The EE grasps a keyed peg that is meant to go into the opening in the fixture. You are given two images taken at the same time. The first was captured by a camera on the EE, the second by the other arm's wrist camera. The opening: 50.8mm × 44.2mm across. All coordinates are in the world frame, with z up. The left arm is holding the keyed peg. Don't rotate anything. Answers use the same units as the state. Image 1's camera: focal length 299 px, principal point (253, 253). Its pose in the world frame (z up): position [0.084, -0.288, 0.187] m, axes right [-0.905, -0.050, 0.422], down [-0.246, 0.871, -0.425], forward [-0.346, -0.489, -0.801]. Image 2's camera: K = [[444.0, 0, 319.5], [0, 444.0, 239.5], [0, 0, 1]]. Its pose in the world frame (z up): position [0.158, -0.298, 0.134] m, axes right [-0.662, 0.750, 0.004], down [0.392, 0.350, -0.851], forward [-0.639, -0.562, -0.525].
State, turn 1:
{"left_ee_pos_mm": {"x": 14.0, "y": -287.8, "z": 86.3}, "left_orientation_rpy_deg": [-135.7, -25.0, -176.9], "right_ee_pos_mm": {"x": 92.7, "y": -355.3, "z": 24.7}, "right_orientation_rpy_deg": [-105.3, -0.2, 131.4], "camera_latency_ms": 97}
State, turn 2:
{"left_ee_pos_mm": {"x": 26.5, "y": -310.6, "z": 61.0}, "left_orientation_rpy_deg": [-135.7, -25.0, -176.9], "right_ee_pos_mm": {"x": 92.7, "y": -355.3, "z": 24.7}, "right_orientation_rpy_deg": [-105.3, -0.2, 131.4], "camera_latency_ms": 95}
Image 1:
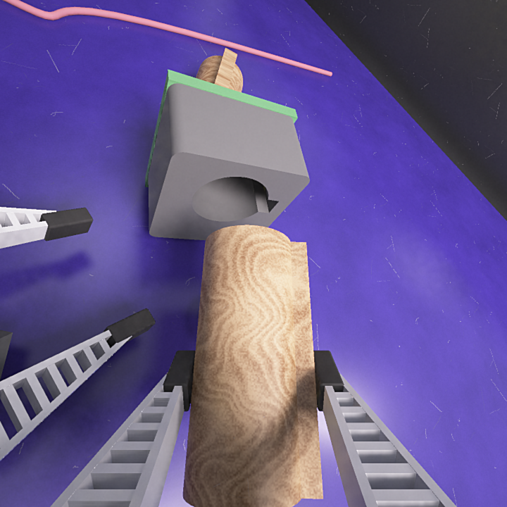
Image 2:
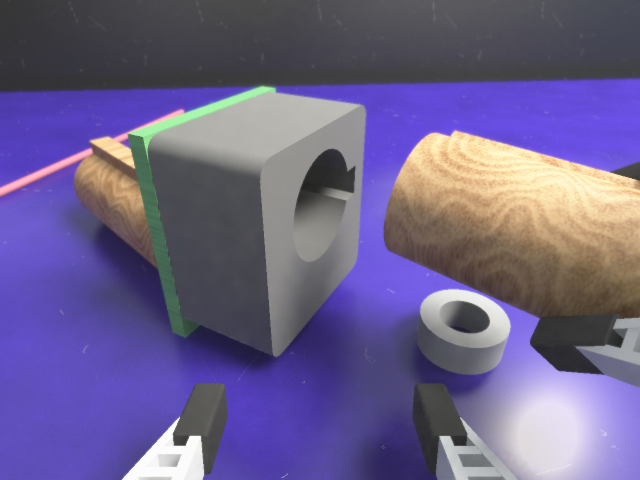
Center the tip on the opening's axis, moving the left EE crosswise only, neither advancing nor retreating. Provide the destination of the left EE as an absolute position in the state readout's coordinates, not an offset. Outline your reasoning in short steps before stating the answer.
Now at {"x": 26.5, "y": -310.6, "z": 61.0}
Move by {"x": -0.7, "y": -0.2, "z": -13.5}
x: 26.5 - 0.7 = 25.8
y: -310.6 - 0.2 = -310.8
z: 61.0 - 13.5 = 47.5
Answer: {"x": 25.8, "y": -310.8, "z": 47.5}
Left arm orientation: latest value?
[-135.7, -25.0, -176.9]
